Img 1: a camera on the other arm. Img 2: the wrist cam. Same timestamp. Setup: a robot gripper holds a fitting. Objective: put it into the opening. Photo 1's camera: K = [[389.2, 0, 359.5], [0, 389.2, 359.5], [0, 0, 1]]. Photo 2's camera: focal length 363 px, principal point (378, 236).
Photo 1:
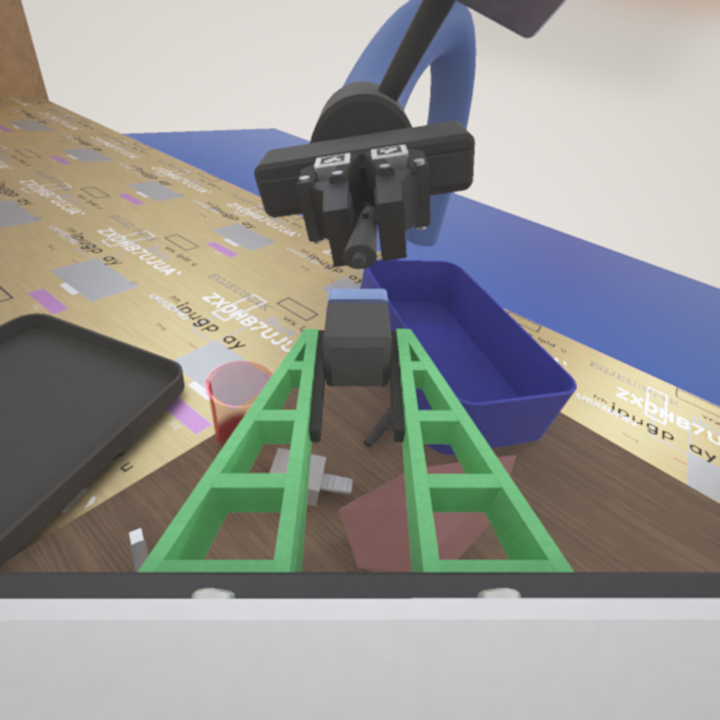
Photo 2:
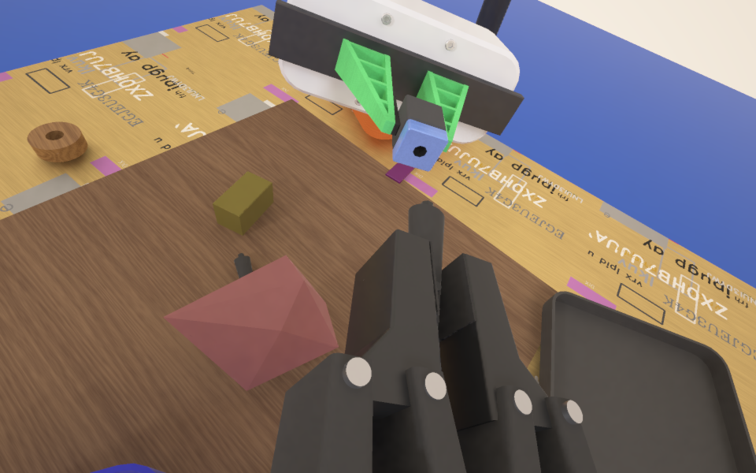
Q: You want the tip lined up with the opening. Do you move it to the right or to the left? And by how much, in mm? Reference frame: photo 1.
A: 0.2 mm left

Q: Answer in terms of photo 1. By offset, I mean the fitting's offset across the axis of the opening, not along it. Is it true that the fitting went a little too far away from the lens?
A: No

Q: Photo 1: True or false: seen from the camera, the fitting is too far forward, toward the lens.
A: True

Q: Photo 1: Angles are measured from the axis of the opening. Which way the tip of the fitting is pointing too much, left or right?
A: It points too much to the left.

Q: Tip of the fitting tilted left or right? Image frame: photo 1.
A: Left
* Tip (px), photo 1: (358, 263)
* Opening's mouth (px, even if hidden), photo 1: (357, 312)
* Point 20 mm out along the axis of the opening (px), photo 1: (357, 278)
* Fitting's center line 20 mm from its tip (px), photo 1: (363, 239)
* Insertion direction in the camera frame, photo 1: [0.00, 0.65, -0.76]
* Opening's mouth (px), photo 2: (419, 151)
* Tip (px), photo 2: (426, 205)
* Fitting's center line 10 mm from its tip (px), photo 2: (426, 228)
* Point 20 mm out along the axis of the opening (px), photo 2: (423, 188)
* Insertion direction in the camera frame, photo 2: [0.01, -0.78, 0.63]
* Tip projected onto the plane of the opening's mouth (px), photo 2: (420, 149)
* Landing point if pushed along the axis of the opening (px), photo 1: (358, 309)

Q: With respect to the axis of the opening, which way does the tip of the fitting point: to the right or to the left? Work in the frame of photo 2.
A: Right
